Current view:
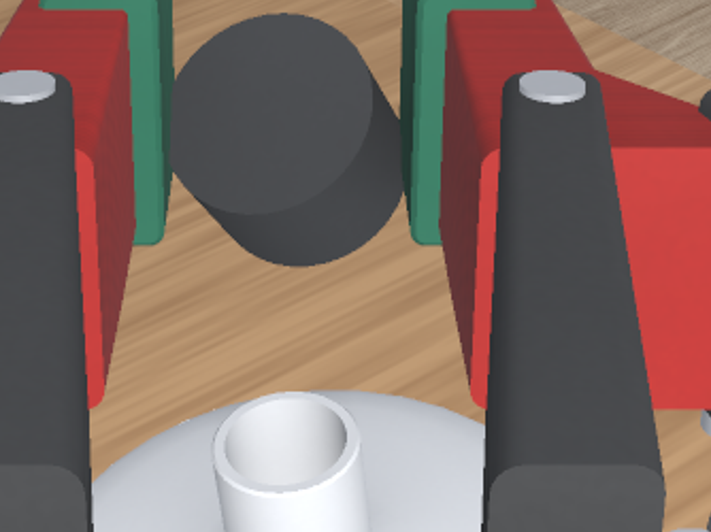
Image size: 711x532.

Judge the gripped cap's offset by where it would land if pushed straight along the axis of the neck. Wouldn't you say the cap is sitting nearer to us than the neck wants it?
No

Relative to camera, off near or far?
Far

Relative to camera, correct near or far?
Near

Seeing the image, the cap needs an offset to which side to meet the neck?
The left

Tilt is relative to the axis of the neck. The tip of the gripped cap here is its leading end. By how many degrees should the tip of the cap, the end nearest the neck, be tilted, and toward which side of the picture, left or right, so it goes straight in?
15° to the left

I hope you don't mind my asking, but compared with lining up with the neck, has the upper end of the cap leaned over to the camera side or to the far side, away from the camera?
Camera side

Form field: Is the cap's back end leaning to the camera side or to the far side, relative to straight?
The back end leans 31° to the camera side.

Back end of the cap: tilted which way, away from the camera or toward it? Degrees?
Toward the camera, 31°
